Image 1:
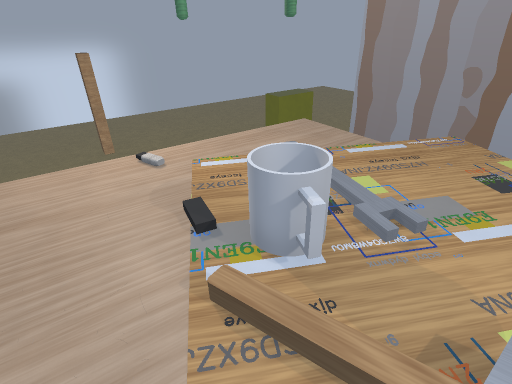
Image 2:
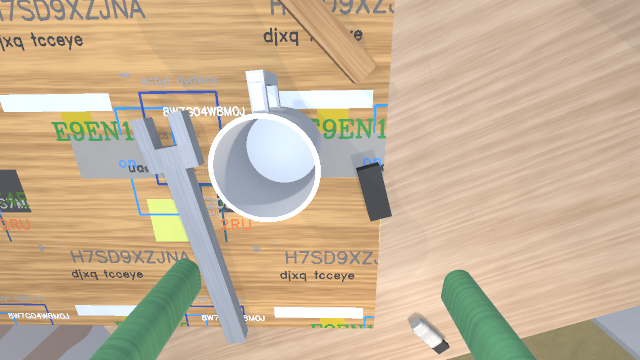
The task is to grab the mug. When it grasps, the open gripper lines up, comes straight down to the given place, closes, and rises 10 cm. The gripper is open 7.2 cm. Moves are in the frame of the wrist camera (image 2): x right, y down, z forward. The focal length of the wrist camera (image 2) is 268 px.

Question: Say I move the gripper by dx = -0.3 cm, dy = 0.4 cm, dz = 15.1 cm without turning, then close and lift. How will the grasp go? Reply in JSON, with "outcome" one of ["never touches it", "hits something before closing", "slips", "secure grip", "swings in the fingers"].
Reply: {"outcome": "never touches it"}

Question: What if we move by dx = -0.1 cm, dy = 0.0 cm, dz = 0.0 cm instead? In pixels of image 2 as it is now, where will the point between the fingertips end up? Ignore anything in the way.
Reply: [317, 278]

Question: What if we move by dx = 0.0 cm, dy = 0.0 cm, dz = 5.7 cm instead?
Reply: [320, 237]
